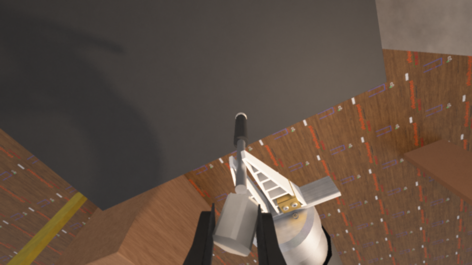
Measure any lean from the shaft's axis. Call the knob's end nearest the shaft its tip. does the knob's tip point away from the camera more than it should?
no
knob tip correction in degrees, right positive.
-17.5
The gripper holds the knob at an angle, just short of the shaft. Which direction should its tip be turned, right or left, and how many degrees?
Left, 17.5 degrees
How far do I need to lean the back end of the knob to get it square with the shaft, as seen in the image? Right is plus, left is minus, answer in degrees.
17.5°
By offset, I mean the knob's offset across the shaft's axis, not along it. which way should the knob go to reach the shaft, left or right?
left
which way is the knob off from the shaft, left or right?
right
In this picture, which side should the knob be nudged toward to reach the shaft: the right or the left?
It should be nudged toward the left.
